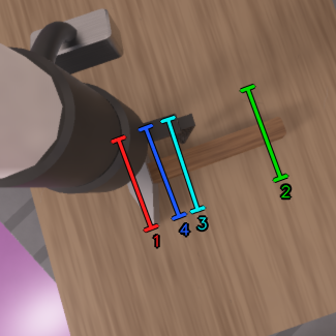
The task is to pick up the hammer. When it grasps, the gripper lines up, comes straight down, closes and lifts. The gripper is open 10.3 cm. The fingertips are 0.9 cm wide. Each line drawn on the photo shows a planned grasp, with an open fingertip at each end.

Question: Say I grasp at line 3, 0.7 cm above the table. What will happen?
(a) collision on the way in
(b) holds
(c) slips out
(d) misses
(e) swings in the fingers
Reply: b
